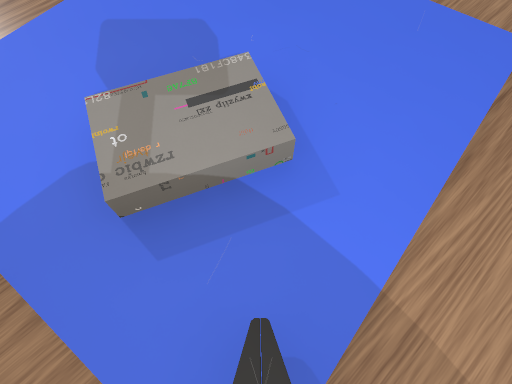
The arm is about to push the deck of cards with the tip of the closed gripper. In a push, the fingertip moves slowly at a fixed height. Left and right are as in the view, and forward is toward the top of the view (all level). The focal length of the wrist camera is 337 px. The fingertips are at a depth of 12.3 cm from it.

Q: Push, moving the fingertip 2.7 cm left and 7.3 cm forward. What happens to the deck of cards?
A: It slides along with almost no turn.

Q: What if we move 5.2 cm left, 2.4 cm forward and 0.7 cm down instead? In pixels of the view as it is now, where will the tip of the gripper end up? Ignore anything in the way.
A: [135, 263]

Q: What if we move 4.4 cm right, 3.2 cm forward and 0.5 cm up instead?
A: [370, 233]
